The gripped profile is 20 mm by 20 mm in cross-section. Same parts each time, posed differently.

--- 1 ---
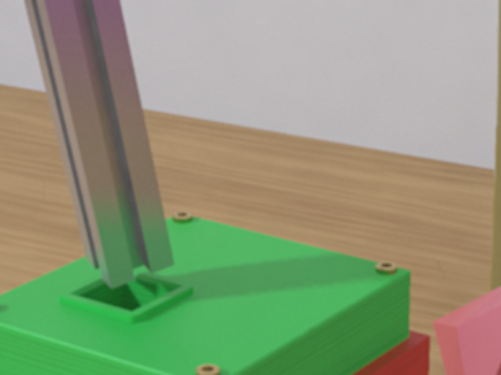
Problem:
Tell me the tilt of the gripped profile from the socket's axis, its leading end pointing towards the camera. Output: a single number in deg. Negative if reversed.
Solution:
-10.2

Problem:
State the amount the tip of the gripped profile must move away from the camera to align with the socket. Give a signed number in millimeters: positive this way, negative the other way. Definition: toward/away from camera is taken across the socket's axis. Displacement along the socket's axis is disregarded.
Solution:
-1.7
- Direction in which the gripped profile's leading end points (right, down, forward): [0.09, 0.81, 0.57]
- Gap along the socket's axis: 8.1 mm

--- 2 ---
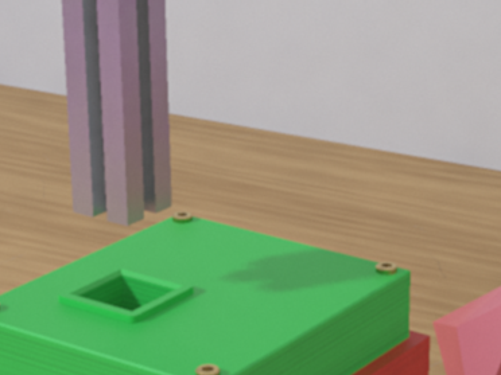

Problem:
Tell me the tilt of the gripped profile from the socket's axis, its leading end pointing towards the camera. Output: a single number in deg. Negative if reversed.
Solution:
0.0

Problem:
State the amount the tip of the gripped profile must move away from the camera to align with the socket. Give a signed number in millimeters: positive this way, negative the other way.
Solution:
0.0
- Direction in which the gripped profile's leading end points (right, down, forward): [-0.03, 0.92, 0.40]
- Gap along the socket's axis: 25.2 mm

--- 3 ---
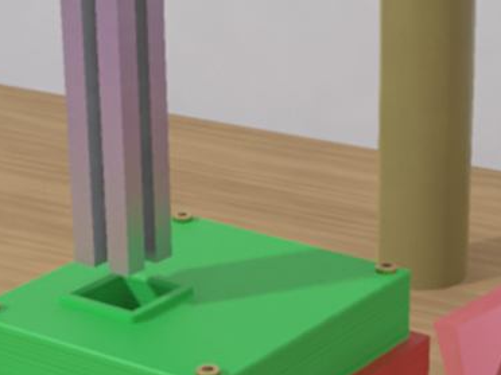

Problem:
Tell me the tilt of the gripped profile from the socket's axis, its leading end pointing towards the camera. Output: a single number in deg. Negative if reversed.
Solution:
-0.1

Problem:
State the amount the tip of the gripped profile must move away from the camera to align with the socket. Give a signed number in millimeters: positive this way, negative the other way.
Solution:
-0.2
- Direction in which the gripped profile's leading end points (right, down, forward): [-0.03, 0.91, 0.40]
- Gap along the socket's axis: 9.6 mm

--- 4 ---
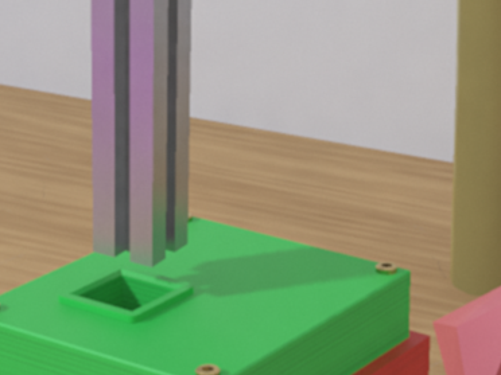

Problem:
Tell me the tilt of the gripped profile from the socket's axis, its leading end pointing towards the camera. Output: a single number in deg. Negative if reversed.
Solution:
-3.1

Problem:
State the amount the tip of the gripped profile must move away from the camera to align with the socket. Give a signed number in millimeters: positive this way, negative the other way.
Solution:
-5.3
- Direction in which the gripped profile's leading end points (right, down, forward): [-0.07, 0.89, 0.44]
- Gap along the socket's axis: 11.0 mm

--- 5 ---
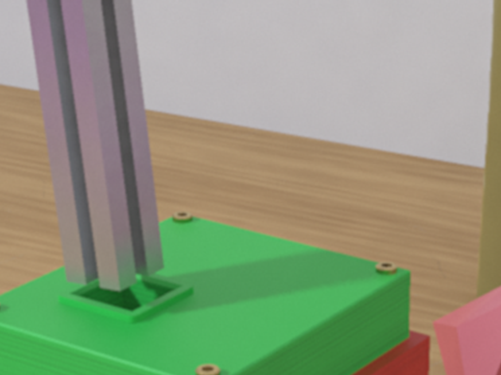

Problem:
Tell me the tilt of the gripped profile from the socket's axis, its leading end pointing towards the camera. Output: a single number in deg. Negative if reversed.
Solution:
2.6

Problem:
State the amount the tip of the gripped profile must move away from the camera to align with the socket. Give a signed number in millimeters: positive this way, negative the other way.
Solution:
4.4
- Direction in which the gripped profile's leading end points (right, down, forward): [0.06, 0.93, 0.37]
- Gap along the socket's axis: 6.6 mm

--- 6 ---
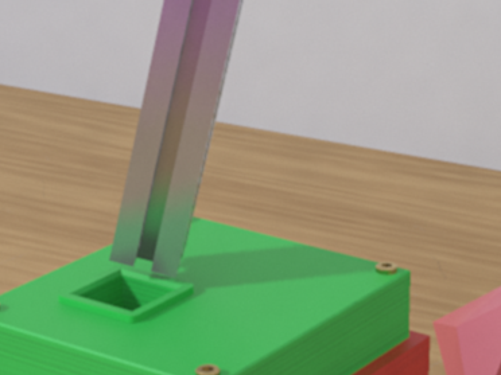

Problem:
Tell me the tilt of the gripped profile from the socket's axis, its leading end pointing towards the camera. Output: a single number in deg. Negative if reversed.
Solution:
-9.9

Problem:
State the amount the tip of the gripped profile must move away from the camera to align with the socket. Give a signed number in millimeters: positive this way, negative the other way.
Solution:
-13.1
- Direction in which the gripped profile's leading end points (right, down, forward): [-0.26, 0.82, 0.50]
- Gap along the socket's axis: 6.2 mm

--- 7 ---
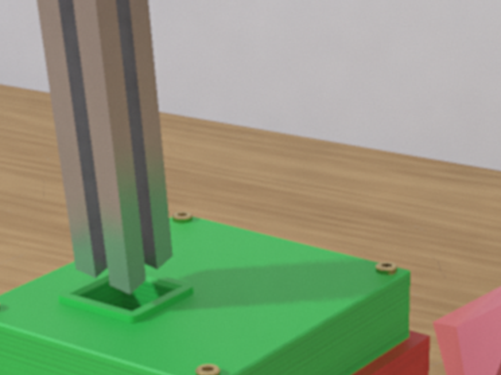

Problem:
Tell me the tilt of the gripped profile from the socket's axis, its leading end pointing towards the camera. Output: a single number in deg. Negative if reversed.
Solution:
-19.0

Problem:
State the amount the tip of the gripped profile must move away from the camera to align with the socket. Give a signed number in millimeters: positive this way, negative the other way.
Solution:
1.8
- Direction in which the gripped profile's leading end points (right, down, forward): [-0.02, 0.73, 0.68]
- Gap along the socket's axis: 9.3 mm
